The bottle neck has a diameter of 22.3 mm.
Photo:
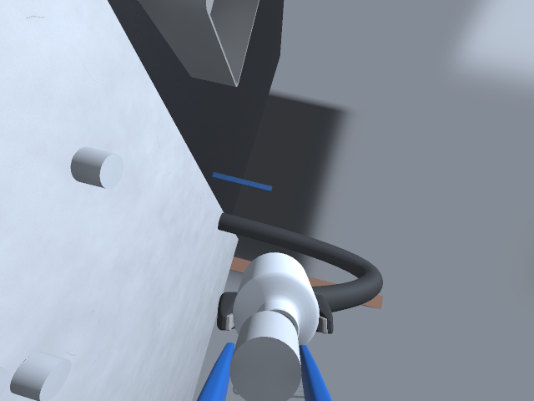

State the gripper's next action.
Swing the held lid's tail end 2° to the right, pivoting on its leading end. Move the held lid 4.1 mm to the right. Then push it straight on.
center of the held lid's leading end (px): (268, 339)
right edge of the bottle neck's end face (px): (298, 330)
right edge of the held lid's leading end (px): (297, 340)
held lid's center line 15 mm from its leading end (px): (266, 359)
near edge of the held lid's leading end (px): (267, 310)
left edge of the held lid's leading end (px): (238, 339)
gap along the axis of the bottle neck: 7.4 mm
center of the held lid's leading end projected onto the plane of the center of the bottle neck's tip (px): (268, 331)
